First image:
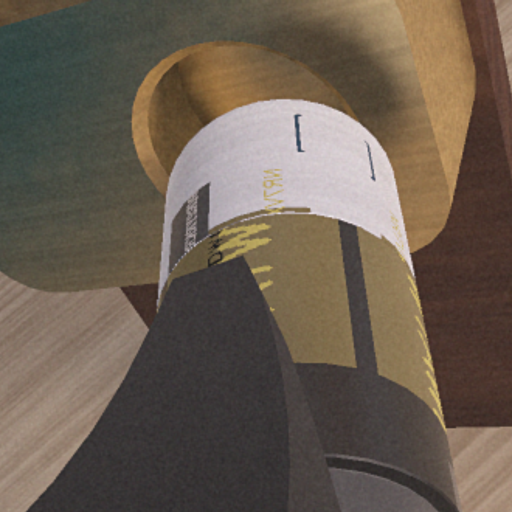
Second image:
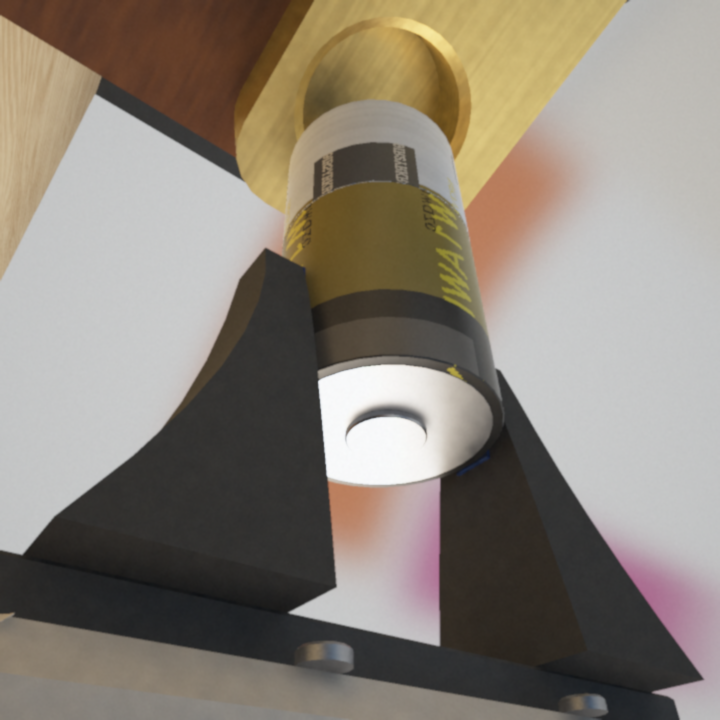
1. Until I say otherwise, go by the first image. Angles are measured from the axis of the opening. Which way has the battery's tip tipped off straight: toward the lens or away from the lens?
Away from the lens, by 13°.

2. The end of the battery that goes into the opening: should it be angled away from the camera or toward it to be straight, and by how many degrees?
Toward the camera, 13°

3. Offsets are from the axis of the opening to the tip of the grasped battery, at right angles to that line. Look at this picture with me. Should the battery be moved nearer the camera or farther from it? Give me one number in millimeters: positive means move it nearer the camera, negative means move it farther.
-5.9 mm

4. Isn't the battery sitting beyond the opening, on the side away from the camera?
No

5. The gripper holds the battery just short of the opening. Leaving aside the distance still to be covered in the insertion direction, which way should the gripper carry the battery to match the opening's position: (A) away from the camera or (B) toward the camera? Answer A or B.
A

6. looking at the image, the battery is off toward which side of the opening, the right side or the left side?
the right side

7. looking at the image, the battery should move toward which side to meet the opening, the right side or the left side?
the left side

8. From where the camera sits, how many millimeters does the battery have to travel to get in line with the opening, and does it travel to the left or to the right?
7.2 mm, to the left

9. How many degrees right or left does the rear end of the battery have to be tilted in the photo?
13° left.
